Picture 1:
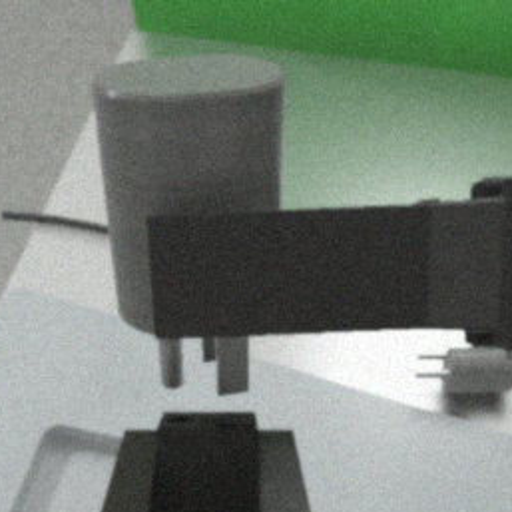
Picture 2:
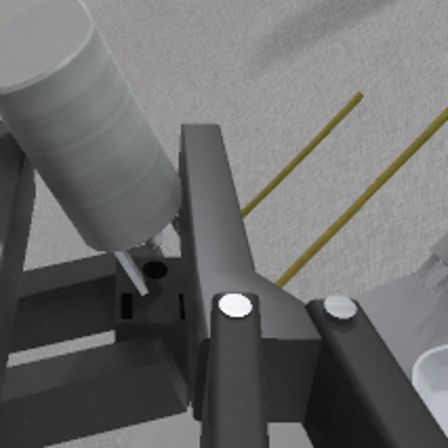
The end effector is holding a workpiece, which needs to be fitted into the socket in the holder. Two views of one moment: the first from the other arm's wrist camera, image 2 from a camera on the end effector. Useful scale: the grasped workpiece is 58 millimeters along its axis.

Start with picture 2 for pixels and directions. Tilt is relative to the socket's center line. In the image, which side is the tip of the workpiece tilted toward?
Right

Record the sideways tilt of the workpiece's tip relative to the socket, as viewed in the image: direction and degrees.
Right, 26°

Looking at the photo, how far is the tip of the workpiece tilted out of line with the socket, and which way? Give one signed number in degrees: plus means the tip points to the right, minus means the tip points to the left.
26°

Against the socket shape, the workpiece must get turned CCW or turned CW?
CW

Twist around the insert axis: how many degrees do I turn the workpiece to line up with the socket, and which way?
15°, clockwise

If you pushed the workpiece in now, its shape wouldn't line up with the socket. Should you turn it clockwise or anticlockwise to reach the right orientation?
Turn it clockwise.

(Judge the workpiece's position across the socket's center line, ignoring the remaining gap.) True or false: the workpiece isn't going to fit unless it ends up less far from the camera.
True

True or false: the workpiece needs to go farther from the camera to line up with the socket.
False

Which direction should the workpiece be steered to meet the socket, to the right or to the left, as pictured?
It should be steered to the left.

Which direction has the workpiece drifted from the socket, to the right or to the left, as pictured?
It has drifted to the right.

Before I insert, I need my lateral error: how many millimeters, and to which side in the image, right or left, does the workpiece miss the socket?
1 mm, right
